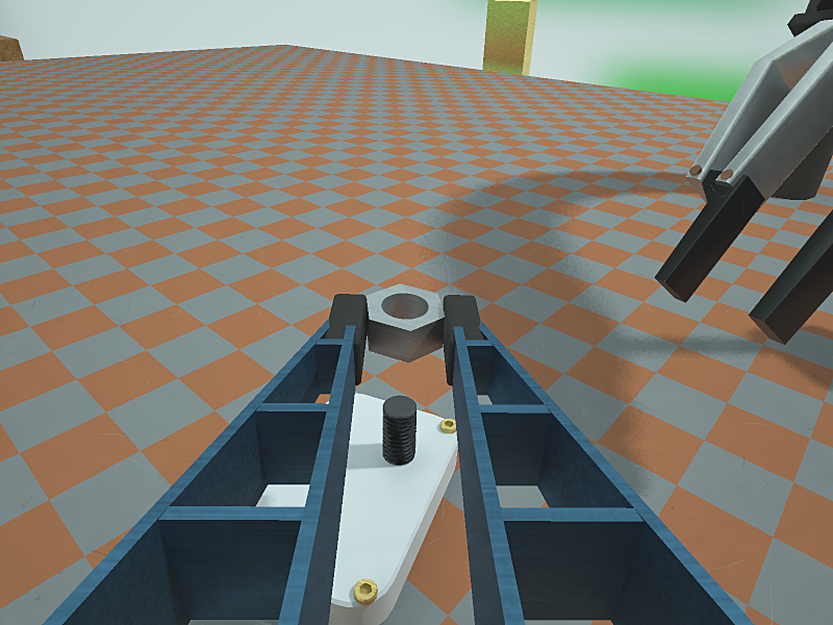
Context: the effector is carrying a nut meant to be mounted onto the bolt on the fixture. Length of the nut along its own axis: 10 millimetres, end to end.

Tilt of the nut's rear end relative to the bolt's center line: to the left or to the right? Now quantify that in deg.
2° right
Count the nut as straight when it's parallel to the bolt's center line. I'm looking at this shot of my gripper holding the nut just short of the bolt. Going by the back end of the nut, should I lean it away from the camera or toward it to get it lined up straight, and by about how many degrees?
Away from the camera, 3°
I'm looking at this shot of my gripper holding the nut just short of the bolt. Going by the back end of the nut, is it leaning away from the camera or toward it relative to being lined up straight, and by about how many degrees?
Toward the camera, 3°
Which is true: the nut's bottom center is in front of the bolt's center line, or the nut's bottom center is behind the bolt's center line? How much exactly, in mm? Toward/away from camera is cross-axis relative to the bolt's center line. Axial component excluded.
20.2 mm in front
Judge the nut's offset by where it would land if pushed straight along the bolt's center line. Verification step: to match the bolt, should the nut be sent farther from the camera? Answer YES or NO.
YES
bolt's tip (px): (399, 405)
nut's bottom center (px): (403, 337)
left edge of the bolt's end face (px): (382, 405)
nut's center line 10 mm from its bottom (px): (405, 306)
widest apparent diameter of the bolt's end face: 34 px
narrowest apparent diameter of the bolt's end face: 23 px
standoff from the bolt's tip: 41.3 mm
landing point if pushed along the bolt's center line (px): (401, 449)
